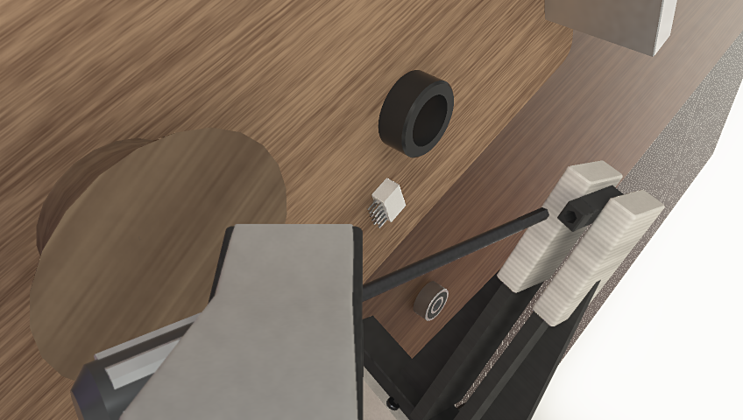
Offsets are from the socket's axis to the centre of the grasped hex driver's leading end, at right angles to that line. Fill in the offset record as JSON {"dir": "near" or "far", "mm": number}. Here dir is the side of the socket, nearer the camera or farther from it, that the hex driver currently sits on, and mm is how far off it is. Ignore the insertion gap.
{"dir": "far", "mm": 3.0}
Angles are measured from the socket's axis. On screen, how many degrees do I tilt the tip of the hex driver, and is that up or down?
2°, down
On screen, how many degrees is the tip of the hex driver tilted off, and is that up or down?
2°, up
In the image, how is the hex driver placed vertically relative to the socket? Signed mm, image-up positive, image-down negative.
+3.2 mm
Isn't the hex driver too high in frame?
Yes
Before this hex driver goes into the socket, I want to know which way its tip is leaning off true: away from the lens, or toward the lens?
Toward the lens
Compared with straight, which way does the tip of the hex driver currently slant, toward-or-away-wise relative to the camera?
Toward the camera
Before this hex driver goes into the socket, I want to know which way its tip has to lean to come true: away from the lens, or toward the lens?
Away from the lens
